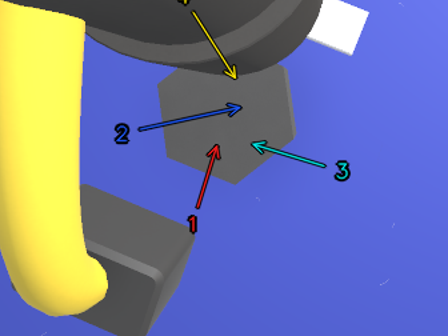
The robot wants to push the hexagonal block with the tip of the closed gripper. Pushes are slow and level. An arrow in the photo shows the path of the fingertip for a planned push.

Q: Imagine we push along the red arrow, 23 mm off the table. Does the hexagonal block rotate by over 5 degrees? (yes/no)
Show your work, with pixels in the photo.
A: The push goes from [197, 207] to [216, 146].
In the photo, it goes mostly up.
The center of mass is at [231, 110].
The push's line passes through the center of mass.
Pushing up, through the center of mass, slides it with almost no turn.
Answer: no
